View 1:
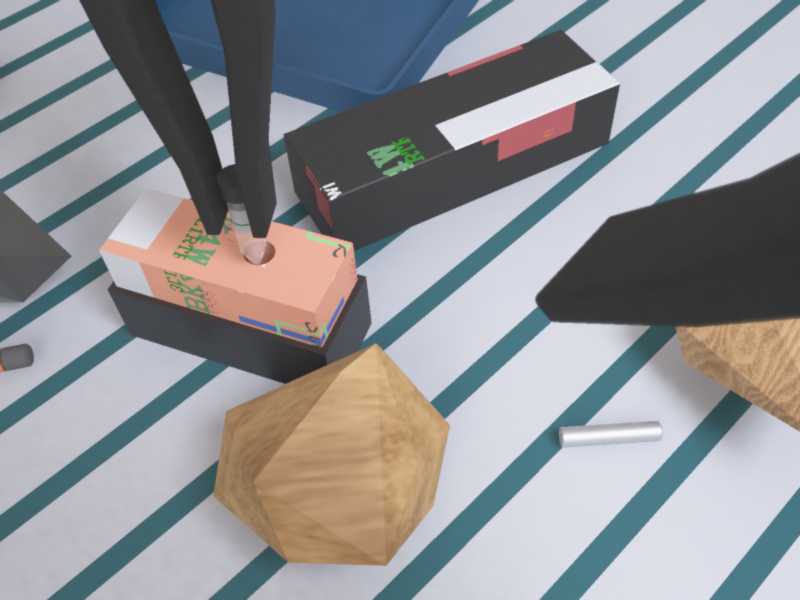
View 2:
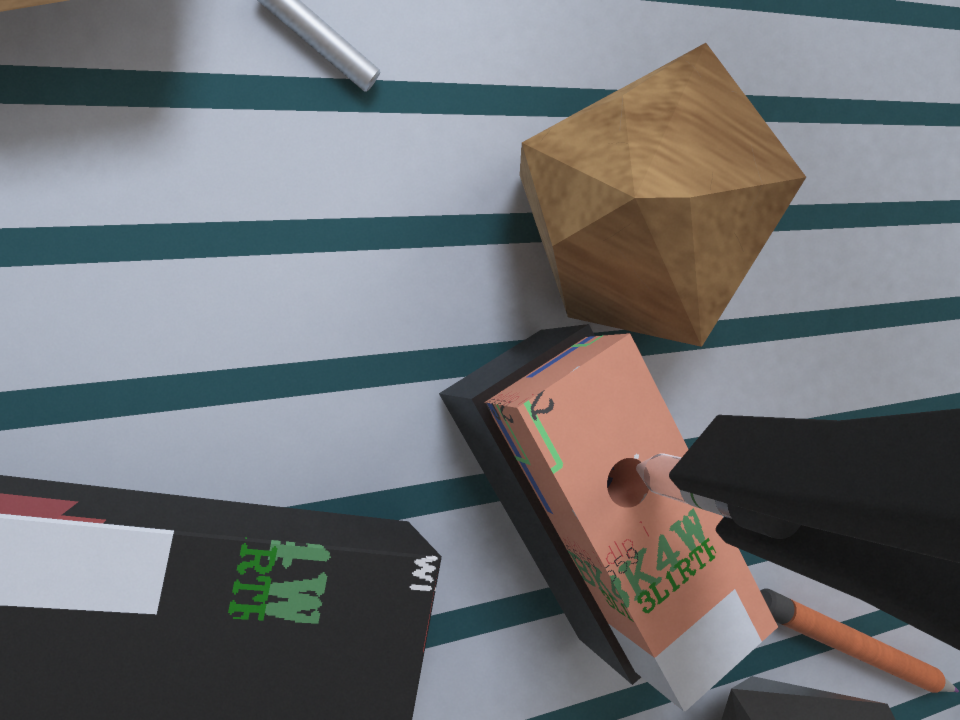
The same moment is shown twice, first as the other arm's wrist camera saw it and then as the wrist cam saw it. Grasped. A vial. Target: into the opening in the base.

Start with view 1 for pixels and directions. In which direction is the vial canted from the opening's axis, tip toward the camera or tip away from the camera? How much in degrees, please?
0.0°
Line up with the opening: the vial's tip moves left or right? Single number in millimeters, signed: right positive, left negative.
1.5
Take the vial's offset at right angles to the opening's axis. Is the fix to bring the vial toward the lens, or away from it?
Away from the lens, 4.0 mm.
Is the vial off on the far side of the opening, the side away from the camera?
No
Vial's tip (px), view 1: x=257, y=262
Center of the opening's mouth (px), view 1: x=259, y=252
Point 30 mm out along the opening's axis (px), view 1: x=243, y=190
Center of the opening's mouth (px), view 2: x=628, y=482
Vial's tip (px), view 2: x=640, y=468
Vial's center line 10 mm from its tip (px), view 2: x=667, y=475
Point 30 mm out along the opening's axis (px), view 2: x=722, y=512
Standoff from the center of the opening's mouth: 0.1 mm
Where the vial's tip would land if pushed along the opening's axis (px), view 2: x=639, y=468
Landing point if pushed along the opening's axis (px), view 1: x=257, y=262
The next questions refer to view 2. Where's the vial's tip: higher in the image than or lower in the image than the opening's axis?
Higher
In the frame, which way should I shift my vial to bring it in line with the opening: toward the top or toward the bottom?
bottom
